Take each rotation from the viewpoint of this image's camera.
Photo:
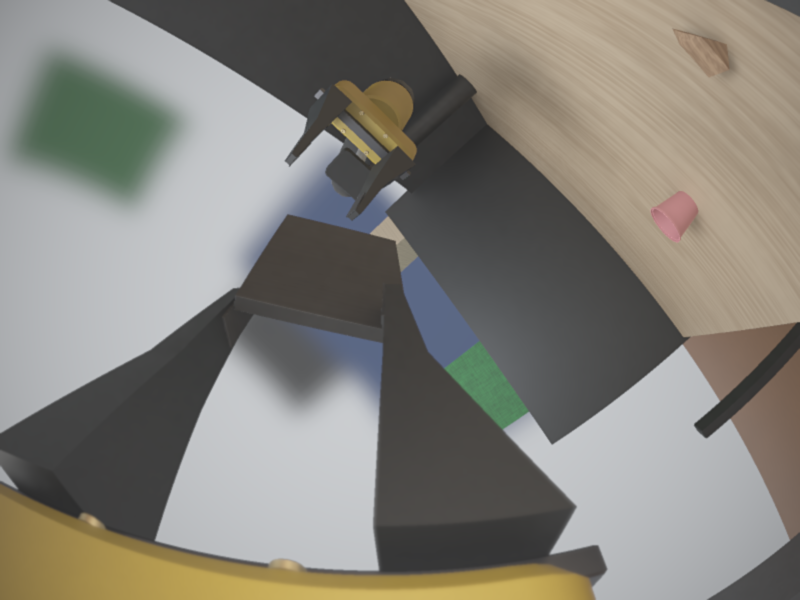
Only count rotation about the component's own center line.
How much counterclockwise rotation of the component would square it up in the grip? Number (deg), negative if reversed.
17.8
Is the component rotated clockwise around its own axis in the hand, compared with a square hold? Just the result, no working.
yes
